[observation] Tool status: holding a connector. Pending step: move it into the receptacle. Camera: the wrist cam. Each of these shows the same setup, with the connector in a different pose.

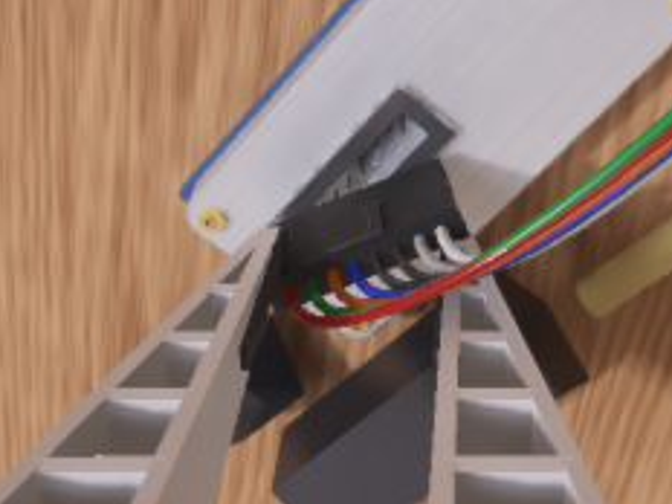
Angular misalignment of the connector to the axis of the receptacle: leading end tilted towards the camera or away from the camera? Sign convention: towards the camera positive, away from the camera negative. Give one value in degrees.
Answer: 1
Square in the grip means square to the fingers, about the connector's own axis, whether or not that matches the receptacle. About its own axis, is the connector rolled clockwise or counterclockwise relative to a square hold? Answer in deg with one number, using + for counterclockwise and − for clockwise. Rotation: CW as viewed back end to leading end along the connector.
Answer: 21
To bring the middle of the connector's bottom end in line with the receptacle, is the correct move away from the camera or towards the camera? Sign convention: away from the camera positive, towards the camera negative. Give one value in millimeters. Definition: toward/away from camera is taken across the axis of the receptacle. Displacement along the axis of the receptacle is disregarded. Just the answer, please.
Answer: -1.7
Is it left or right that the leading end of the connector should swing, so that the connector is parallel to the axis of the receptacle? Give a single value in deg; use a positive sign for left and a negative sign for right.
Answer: -7
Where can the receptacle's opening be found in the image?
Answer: (354, 187)
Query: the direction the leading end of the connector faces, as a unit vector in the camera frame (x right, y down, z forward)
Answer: [-0.18, -0.51, 0.84]

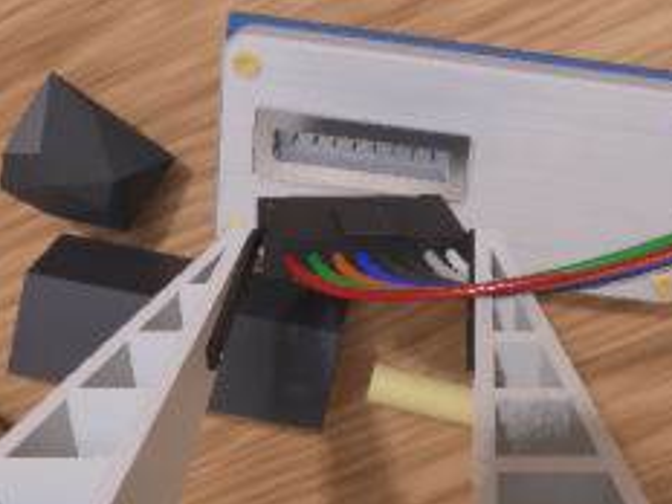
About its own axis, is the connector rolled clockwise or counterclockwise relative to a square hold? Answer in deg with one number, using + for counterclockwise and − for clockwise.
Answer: -6
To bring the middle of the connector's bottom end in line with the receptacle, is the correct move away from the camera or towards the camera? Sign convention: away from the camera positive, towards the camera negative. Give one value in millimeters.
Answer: -5.2
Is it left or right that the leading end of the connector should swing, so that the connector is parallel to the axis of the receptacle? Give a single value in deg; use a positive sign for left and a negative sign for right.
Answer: -17
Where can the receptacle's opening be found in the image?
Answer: (361, 156)
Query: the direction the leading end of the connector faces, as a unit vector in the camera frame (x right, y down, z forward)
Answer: [-0.31, -0.42, 0.85]

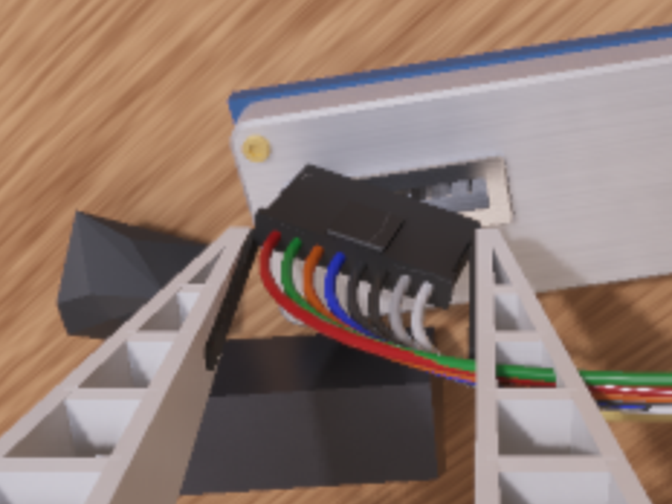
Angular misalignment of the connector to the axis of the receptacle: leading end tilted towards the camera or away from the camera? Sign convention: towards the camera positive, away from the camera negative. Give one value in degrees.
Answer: 6
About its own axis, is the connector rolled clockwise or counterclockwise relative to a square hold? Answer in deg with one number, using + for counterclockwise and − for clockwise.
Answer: -11
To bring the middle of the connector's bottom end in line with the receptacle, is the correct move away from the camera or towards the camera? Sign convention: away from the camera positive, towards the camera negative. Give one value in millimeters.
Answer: 2.8
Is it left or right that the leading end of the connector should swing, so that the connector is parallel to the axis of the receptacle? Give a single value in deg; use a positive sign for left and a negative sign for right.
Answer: 15
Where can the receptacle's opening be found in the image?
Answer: (397, 206)
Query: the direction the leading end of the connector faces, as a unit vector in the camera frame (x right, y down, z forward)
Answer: [0.26, -0.51, 0.82]

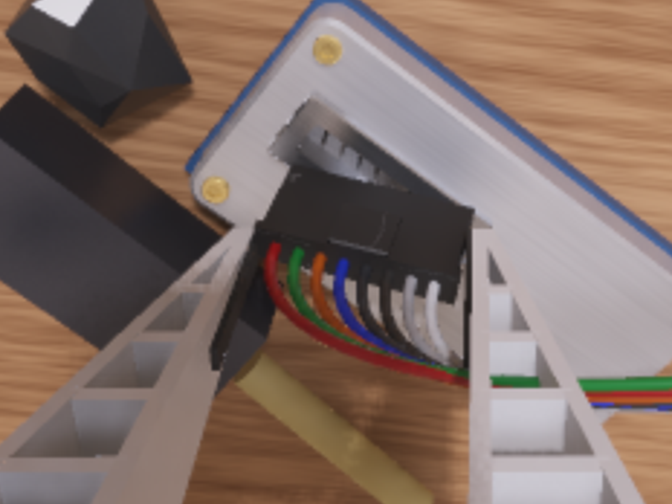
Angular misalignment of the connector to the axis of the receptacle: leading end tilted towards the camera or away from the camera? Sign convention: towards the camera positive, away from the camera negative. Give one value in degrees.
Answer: 12
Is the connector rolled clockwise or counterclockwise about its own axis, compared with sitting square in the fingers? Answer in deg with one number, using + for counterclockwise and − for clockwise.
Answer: -10
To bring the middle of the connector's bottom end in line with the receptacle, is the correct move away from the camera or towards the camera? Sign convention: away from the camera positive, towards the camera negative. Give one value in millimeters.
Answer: 0.1
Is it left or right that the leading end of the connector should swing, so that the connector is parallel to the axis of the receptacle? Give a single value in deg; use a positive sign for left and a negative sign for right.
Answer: 7
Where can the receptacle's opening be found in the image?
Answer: (382, 191)
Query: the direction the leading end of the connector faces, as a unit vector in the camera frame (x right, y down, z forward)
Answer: [0.15, -0.62, 0.77]

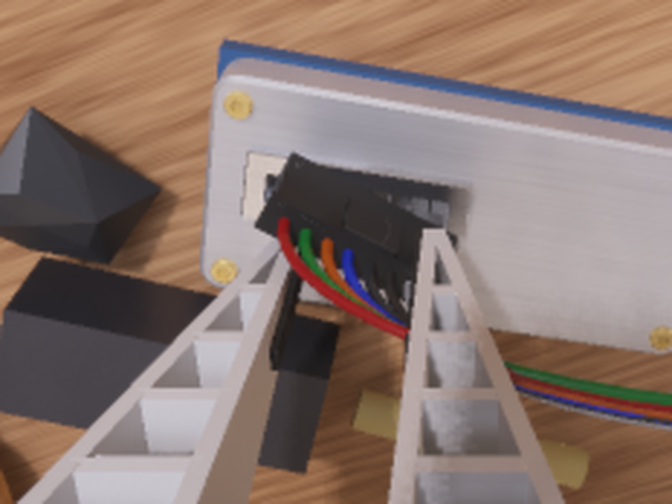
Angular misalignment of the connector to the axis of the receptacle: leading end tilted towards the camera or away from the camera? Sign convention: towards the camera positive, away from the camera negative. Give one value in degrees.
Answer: 0
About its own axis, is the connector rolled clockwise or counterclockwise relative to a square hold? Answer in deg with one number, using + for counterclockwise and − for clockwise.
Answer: -30
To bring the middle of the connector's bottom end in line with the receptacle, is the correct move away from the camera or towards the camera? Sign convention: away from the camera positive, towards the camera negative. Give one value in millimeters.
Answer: 2.4
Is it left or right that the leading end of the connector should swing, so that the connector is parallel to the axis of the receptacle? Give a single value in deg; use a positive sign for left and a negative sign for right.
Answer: 0
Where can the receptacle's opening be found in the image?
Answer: (356, 203)
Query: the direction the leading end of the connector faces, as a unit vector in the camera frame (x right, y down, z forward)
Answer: [-0.02, -0.47, 0.88]

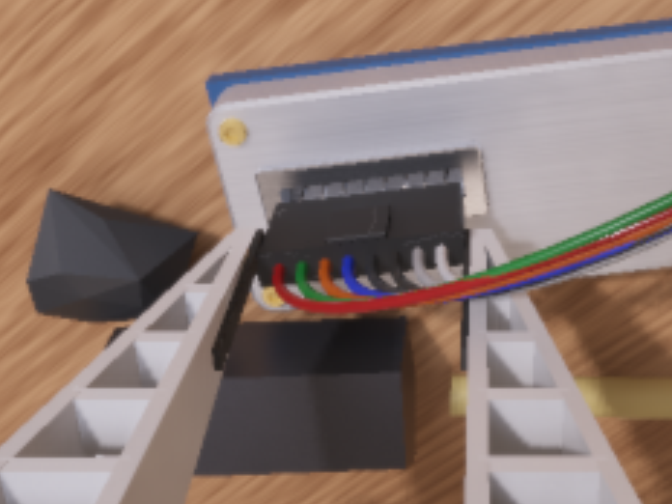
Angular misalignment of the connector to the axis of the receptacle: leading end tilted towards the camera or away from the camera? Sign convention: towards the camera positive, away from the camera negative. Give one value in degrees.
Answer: 0
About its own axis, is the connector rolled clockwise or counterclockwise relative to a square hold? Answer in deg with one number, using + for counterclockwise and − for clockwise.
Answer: 8
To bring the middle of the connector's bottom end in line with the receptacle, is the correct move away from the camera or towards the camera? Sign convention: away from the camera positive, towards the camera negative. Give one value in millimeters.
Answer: 0.0
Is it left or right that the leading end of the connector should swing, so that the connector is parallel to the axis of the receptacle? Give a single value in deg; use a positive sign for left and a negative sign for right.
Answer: 0
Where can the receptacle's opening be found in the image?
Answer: (372, 194)
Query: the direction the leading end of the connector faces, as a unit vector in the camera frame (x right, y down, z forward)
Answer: [-0.02, -0.47, 0.88]

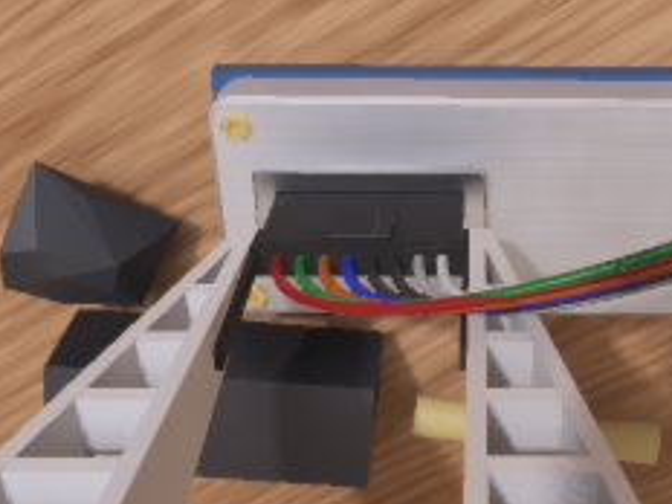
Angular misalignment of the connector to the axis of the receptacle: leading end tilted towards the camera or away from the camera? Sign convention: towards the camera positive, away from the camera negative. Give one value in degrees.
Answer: 0
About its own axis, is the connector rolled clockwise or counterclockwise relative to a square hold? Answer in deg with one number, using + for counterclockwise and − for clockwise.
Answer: 0
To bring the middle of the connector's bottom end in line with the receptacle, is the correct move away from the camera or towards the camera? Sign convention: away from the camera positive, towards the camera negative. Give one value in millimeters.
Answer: 0.0
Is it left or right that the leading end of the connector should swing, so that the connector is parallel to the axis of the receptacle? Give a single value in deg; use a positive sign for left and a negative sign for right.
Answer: 0
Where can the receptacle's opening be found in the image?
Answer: (370, 206)
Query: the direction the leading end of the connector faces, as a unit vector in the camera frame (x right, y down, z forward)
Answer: [-0.02, -0.47, 0.88]

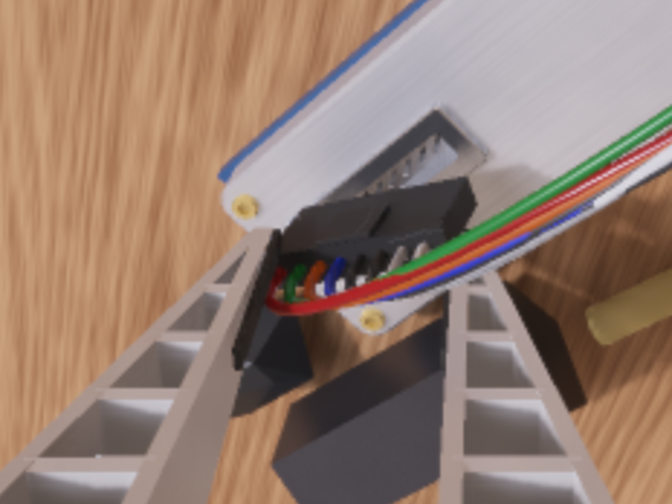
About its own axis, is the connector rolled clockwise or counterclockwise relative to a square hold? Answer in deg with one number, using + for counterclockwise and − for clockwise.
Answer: 19
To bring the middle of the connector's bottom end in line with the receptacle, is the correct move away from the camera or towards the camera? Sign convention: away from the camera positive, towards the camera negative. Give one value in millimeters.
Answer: 3.7
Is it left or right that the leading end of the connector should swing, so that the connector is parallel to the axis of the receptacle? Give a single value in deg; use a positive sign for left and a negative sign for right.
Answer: 10
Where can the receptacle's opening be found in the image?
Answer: (382, 196)
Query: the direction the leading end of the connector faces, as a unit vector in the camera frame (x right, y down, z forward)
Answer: [0.23, -0.48, 0.84]
